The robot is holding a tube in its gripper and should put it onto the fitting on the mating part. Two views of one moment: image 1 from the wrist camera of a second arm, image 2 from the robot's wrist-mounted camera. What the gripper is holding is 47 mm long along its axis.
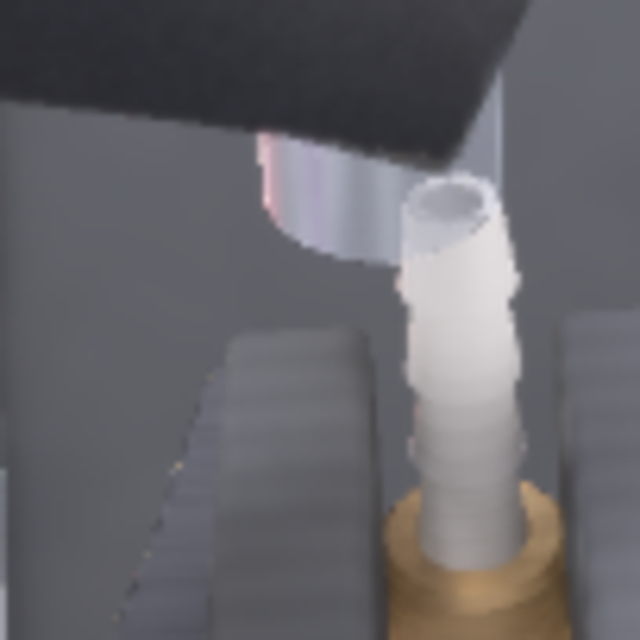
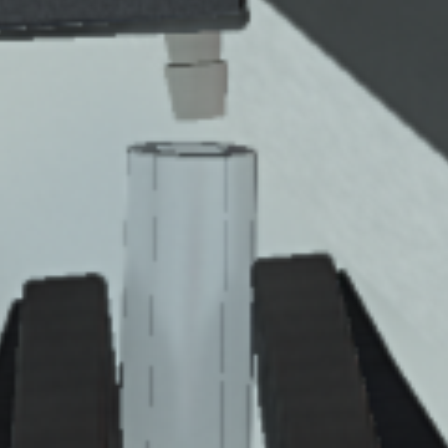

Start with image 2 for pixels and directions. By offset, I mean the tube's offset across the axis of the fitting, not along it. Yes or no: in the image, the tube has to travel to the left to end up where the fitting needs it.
No

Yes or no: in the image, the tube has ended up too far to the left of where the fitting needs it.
Yes

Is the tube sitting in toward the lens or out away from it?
in
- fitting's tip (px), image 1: (453, 200)
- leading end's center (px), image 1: (382, 187)
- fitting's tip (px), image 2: (200, 117)
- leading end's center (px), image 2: (191, 148)
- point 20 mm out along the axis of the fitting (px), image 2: (218, 329)
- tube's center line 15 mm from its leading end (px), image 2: (187, 312)
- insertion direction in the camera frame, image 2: [-0.09, -1.00, 0.05]
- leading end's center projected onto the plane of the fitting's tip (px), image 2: (189, 122)
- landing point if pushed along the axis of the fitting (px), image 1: (385, 227)

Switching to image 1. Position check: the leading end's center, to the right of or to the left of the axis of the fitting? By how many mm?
3.6 mm left

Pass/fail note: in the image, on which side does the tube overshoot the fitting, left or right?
Left
